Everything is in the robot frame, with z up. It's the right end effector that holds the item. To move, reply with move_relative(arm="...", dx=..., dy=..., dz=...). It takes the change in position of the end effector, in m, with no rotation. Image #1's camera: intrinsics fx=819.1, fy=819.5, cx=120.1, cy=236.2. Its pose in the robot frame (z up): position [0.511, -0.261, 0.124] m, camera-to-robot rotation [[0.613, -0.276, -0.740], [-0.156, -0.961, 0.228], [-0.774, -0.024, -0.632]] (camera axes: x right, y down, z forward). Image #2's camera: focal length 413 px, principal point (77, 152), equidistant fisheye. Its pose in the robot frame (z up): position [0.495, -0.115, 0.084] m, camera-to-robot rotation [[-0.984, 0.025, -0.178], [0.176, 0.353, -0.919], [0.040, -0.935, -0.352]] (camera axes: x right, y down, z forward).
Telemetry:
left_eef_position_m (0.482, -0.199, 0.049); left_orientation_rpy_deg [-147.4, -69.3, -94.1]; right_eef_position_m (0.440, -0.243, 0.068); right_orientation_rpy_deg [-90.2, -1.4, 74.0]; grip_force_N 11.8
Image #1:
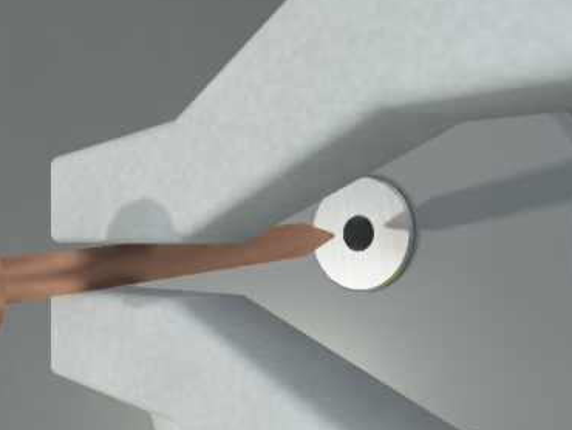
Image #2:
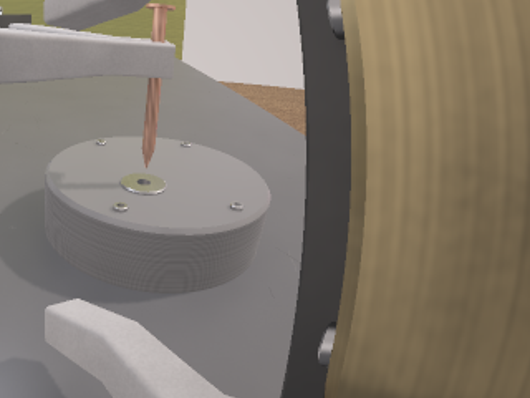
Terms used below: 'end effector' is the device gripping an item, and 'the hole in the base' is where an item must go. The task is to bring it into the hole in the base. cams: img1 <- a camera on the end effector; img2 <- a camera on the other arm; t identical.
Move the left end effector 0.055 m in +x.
move_relative(arm="left", dx=0.055, dy=0.000, dz=0.000)
